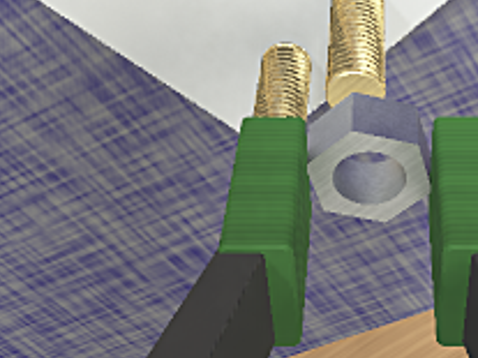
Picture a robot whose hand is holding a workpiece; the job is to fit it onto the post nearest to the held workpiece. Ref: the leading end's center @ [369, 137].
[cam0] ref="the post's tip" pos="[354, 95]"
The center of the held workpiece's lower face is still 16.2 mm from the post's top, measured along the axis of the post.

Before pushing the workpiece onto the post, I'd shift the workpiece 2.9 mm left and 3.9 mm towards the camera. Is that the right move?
No. That move goes the wrong way. Shift the workpiece 2.9 mm left and 3.9 mm away from the camera. Then slide it straight on.

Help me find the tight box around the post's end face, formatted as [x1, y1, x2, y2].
[325, 72, 384, 118]

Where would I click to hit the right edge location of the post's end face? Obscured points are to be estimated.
[384, 96]

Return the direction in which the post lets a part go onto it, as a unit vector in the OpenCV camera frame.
[0.00, -0.64, 0.77]

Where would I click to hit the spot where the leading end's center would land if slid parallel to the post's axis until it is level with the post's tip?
[370, 80]

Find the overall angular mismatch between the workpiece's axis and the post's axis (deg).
0 degrees
